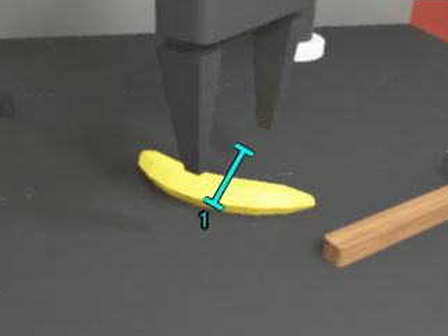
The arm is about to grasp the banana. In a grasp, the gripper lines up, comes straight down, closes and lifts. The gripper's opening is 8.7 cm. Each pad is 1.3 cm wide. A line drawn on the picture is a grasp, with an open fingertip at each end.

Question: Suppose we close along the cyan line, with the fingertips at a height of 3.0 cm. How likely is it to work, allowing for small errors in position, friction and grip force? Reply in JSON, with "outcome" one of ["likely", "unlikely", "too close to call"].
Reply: {"outcome": "unlikely"}
